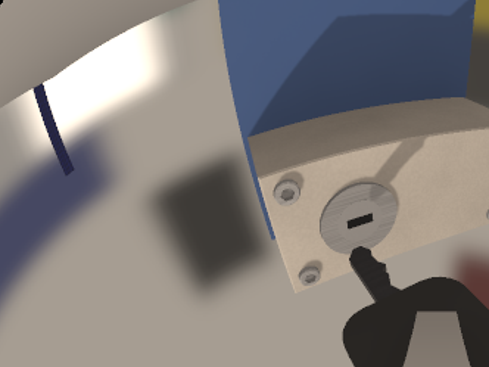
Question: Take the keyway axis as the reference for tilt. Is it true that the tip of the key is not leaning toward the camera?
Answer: Yes

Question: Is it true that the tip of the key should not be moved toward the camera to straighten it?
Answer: No

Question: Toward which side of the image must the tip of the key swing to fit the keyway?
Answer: Right

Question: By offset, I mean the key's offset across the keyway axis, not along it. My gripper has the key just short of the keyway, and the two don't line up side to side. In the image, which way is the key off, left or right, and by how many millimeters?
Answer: Left, 5 mm
